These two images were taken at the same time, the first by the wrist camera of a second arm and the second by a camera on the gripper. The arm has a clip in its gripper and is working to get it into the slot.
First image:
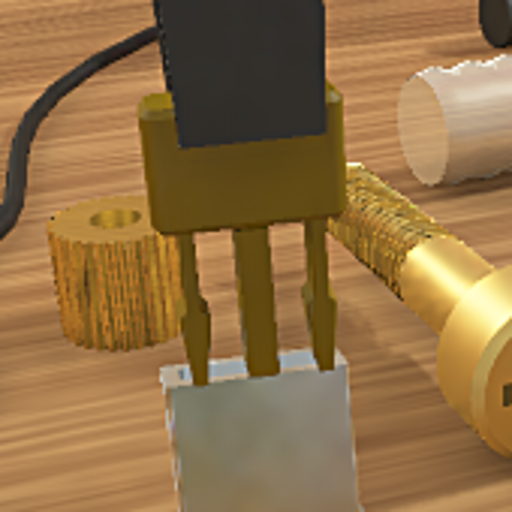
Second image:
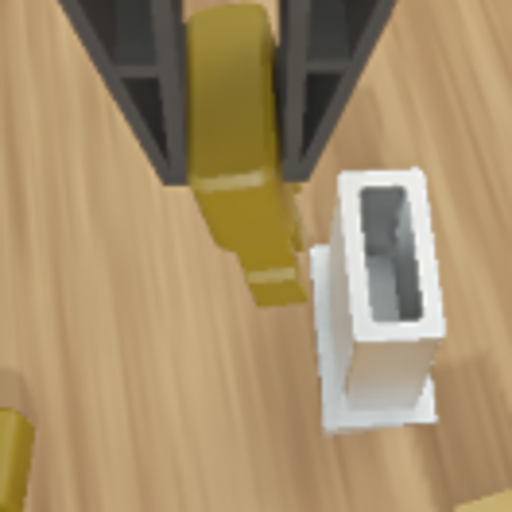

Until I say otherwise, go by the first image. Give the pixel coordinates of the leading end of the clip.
(261, 367)

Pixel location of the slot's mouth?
(252, 365)

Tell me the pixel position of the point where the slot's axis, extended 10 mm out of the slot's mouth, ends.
(245, 298)

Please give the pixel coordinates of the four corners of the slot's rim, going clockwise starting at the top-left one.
(177, 368), (320, 350), (329, 361), (181, 381)

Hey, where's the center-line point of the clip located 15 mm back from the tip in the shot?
(252, 263)

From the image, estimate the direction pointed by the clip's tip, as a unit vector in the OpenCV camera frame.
[0.06, 0.89, 0.46]

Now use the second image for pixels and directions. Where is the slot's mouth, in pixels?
(390, 252)

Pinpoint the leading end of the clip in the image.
(279, 242)

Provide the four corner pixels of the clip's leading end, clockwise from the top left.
(252, 186), (301, 180), (308, 303), (257, 308)

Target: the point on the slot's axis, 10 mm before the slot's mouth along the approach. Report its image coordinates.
(398, 216)

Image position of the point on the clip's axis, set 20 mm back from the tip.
(254, 167)

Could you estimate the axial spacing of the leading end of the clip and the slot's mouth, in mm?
4

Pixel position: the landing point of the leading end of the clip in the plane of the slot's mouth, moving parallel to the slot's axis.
(279, 255)

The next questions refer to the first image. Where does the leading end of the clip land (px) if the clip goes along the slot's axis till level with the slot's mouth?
(264, 392)

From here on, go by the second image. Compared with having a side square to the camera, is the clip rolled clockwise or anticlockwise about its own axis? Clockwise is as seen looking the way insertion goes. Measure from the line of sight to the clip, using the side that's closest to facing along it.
clockwise

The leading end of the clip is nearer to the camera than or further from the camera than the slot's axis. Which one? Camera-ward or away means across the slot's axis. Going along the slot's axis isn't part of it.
nearer

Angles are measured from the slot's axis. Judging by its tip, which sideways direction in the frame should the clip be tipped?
Left

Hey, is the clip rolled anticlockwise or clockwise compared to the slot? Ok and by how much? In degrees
1° clockwise

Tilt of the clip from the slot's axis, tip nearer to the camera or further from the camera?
further

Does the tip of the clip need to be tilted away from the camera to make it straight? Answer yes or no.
no

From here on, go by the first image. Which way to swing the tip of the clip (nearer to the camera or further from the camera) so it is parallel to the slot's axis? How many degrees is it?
11° nearer

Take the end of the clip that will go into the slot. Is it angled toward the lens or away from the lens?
Away from the lens
